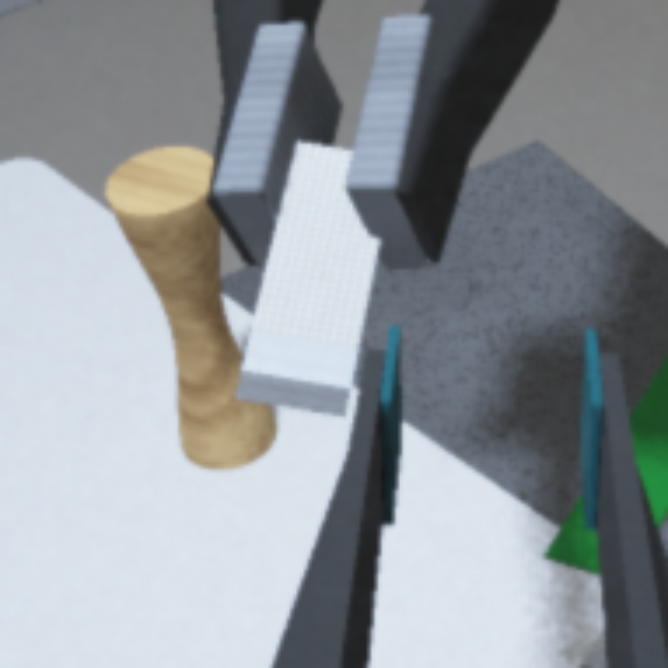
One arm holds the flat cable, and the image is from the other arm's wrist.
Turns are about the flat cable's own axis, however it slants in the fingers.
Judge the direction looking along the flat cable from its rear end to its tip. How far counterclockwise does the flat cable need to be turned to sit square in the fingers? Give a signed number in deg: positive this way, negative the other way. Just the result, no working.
-19
